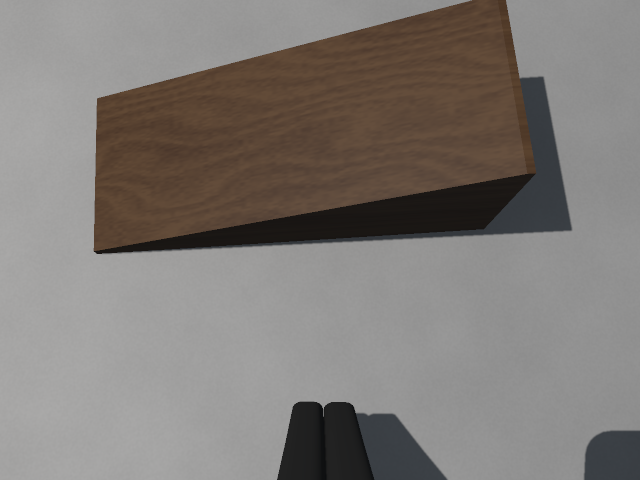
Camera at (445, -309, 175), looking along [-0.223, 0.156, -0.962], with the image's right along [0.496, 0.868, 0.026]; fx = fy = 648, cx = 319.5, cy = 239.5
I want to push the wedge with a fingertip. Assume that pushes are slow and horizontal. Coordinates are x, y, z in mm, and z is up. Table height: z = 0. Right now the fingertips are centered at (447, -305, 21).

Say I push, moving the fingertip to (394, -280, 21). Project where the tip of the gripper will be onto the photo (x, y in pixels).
(303, 181)

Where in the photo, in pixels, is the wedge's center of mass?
(345, 140)

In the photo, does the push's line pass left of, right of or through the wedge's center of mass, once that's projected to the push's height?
Left of it

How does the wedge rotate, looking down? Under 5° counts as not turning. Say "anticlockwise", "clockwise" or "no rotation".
clockwise

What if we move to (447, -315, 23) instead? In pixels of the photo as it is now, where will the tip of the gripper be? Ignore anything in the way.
(285, 443)

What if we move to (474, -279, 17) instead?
(479, 467)
